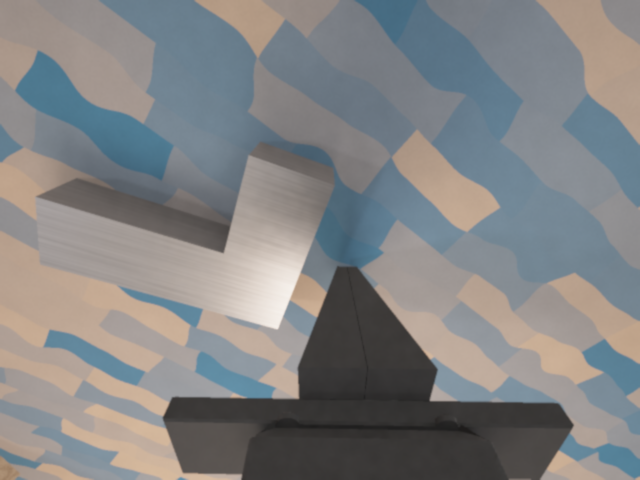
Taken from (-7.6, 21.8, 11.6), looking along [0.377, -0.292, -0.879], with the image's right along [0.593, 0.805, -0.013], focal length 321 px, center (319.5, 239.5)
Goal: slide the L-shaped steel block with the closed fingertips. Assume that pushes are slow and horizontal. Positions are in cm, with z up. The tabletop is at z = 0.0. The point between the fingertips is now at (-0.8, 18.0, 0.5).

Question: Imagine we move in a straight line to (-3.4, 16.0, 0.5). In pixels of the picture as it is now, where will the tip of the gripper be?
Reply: (269, 258)

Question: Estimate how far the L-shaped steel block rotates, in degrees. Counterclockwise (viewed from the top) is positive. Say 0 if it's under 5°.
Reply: 0

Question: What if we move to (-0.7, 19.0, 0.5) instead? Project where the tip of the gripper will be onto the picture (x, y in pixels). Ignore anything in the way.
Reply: (368, 267)

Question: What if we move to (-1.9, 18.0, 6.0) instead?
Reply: (334, 372)

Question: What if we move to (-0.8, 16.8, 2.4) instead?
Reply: (323, 321)

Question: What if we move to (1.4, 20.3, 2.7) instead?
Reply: (436, 322)

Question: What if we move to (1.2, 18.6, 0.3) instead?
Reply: (381, 297)
